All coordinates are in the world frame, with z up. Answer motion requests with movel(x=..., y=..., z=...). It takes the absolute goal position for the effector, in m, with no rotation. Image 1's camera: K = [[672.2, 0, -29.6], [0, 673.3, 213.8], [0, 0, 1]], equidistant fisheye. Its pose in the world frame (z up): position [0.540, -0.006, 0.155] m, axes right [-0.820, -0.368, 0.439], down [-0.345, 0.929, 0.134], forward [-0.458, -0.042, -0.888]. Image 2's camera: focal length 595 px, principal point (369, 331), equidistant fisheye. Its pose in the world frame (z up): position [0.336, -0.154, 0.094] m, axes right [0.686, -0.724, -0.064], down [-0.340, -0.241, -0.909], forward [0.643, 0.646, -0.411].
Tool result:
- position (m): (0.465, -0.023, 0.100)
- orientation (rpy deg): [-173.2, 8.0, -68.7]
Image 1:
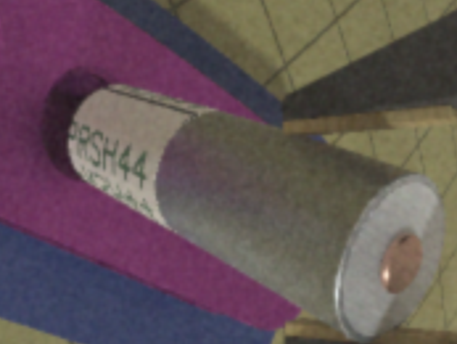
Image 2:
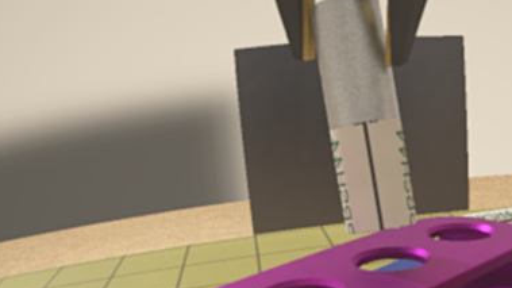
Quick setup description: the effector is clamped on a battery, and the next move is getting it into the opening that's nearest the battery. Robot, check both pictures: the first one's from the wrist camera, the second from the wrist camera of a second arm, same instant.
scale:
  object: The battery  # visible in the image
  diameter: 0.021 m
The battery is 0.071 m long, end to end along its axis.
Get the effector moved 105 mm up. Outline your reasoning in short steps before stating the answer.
Now at (0.465, -0.023, 0.100)
Move by (0.000, 0.000, 0.105)
x: 0.465 + 0.000 = 0.465
y: -0.023 + 0.000 = -0.023
z: 0.100 + 0.105 = 0.205
Final answer: movel(x=0.465, y=-0.023, z=0.205)
